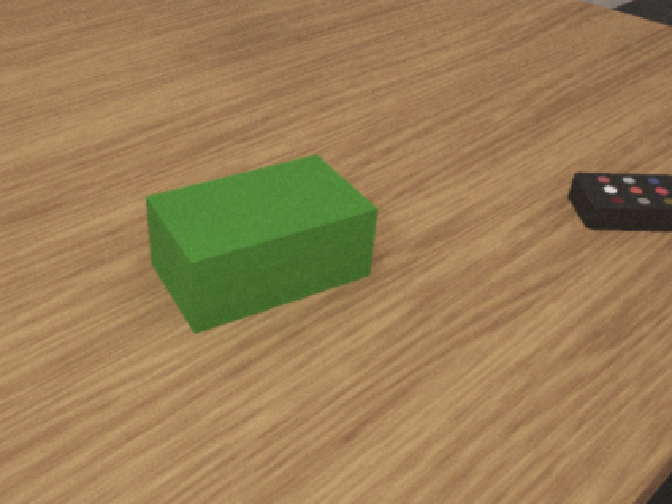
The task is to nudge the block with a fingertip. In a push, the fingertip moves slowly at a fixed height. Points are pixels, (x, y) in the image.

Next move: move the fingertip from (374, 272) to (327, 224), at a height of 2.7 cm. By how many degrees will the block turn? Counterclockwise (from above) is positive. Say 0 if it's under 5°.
31
